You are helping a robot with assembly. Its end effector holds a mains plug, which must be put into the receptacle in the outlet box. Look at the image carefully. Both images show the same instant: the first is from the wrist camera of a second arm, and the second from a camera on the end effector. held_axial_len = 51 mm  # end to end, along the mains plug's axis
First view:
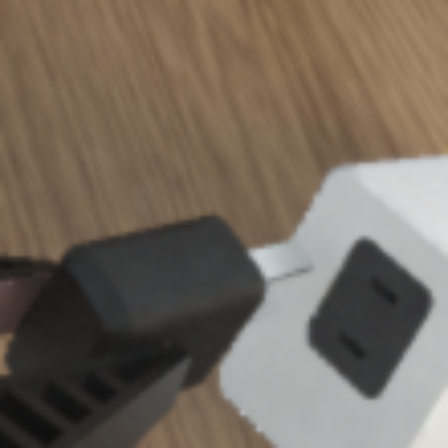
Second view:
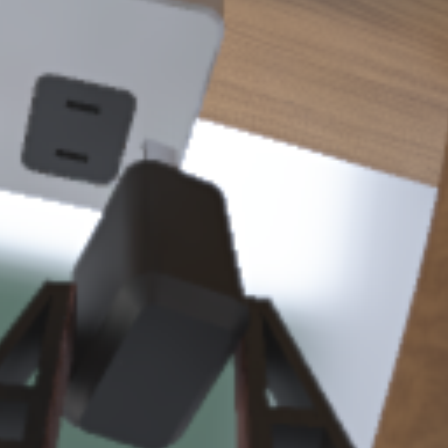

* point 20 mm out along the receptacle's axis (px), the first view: (300, 336)
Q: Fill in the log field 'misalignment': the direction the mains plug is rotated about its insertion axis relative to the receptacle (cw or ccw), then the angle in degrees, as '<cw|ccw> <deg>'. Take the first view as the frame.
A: cw 11.5
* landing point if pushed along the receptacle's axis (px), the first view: (313, 271)
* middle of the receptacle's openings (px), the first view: (367, 318)
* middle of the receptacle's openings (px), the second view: (77, 132)
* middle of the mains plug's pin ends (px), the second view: (145, 171)
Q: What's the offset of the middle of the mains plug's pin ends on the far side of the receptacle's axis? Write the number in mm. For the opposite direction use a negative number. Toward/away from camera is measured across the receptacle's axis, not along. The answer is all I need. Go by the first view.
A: 9.7
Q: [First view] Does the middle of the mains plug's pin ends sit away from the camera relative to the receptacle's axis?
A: yes
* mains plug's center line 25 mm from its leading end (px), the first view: (183, 307)
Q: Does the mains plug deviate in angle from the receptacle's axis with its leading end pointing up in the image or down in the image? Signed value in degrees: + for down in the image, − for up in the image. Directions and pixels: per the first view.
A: -2.8
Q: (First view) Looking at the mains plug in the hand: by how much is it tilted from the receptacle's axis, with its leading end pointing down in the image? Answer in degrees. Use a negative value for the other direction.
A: -2.8
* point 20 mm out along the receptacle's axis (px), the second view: (62, 200)
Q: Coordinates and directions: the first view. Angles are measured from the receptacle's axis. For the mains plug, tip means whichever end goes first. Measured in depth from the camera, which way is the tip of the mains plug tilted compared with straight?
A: Toward the camera
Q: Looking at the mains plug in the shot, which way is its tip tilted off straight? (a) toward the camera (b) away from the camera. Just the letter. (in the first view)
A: a
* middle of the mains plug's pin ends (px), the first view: (288, 276)
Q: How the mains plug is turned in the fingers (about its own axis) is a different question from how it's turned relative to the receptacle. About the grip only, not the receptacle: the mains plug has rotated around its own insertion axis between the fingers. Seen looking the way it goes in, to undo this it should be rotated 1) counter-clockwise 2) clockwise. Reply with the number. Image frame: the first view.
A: 1
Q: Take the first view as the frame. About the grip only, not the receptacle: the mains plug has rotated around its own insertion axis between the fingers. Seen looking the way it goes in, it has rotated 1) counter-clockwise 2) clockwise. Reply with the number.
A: 2
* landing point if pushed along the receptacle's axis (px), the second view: (147, 146)
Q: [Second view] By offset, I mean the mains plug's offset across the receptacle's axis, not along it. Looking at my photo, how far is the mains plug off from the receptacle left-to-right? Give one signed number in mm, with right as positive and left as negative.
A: +14.4 mm
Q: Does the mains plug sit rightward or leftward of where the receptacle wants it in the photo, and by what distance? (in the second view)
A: Rightward, 14.4 mm
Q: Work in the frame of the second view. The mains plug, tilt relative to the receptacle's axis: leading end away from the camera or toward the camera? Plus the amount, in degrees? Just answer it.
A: 7.6 degrees away
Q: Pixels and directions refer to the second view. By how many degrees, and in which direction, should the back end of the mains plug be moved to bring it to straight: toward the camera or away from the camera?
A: 7.6°, away from the camera
